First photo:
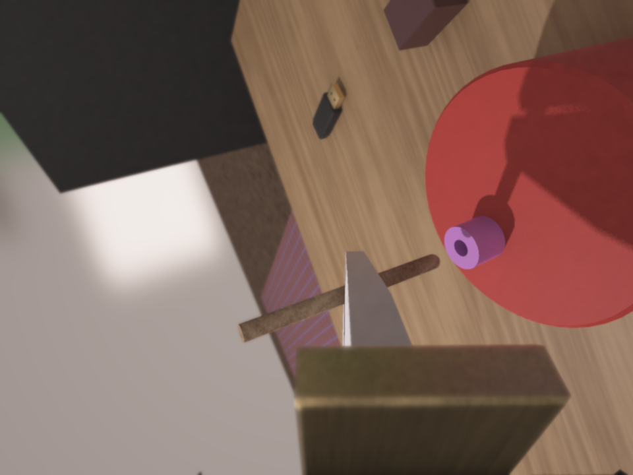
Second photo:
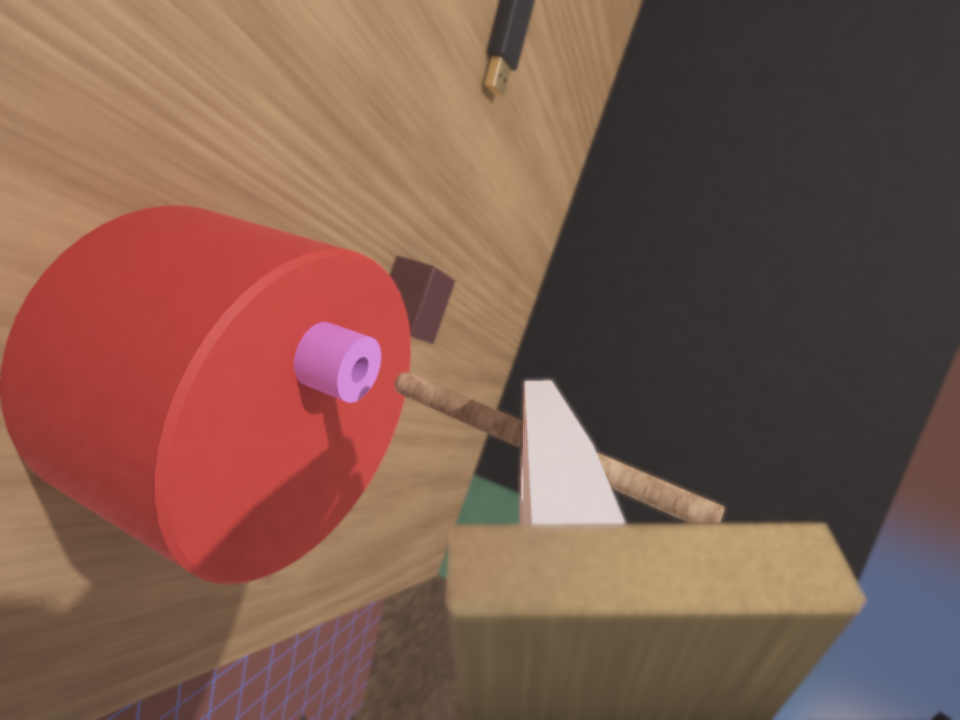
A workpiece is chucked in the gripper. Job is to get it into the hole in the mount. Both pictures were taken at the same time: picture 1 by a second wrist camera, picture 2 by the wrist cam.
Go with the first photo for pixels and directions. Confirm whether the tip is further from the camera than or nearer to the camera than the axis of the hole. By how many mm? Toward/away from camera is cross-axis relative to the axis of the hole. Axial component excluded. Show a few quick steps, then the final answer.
The first photo: tip at (437, 259), hole at (460, 248)
The second photo: tip at (396, 380), hole at (360, 369)
Let g be the gap along the axis, d the offset away from the first photo's camera, and s the offset downward in the first photo
s ≈ 0.4 mm
In the first photo it looks 7.7 mm out along the axis: 0.77 g + 0.64 d = 7.7
In the second photo it looks -0.7 mm across the axis (down is positive): -0.97 d + 0.23 s = -0.7
Solving: g = 9.3 mm, d = 0.8 mm
Final answer: Further, 0.8 mm
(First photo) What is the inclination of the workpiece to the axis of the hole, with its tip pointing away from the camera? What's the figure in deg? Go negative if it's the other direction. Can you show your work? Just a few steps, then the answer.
Tip at (437, 259)
50 mm back along its center line: (294, 313)
If it were straight, that would be at (295, 322)
The difference has a component of 2.6 px nearer to the camera
At about 0.92 px/mm, that's 2.6 / 0.92 = 2.8 mm
Its rear end leans asin(2.8 / 50) = 3° that way, so its tip points further from the camera
Final answer: 3
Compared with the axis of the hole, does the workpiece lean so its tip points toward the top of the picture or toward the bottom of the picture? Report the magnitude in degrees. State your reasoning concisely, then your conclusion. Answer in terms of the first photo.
Tip at (437, 259)
50 mm back along its center line: (294, 313)
If it were straight, that would be at (295, 322)
The difference has a component of 8.5 px toward the top of the picture
At about 3.83 px/mm, that's 8.5 / 3.83 = 2.2 mm
Its rear end leans asin(2.2 / 50) = 3° that way, so its tip points toward the bottom of the picture
Final answer: Down, 3°
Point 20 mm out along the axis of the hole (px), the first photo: (411, 269)
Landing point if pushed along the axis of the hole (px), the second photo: (360, 366)
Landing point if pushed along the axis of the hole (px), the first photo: (459, 249)
